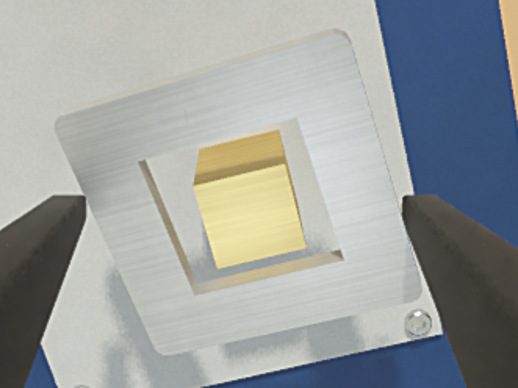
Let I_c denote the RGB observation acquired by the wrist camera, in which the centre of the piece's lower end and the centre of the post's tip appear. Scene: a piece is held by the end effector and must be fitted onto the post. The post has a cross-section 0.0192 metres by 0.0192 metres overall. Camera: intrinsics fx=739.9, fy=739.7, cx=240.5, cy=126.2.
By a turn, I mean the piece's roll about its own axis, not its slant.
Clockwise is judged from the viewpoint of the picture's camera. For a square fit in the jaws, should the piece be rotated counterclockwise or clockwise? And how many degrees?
19 degrees clockwise
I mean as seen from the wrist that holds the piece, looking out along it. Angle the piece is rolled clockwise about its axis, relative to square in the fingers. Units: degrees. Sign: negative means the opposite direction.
-19
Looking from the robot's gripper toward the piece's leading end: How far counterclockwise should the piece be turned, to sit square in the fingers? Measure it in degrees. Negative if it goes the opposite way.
-19
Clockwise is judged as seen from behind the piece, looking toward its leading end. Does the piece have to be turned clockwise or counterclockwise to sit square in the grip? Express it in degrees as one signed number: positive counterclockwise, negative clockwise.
-19
